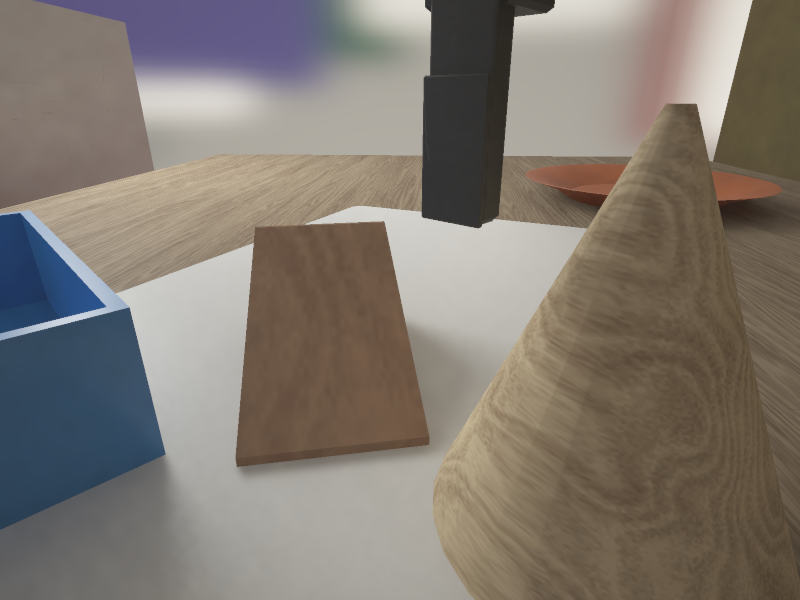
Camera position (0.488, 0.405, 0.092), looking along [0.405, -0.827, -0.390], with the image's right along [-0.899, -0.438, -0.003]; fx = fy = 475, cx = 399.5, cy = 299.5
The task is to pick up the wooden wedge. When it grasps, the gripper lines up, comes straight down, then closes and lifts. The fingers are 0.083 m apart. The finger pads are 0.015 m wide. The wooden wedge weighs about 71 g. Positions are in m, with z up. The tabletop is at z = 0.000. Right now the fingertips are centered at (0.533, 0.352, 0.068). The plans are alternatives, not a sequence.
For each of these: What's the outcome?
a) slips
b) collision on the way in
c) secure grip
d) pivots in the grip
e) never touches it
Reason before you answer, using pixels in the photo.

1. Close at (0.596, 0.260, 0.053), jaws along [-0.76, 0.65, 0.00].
Open fingertips: (288, 194) and (341, 240)
Their height above the table: 0.053 m
Way in: clear.
Between the pads: nothing. They close 0.009 m short of it.
Answer: e

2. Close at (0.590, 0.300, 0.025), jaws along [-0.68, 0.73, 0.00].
Open fingertips: (256, 280) and (264, 392)
Their height above the table: 0.025 m
Way in: a finger hits the wooden wedge at (266, 234).
Answer: b
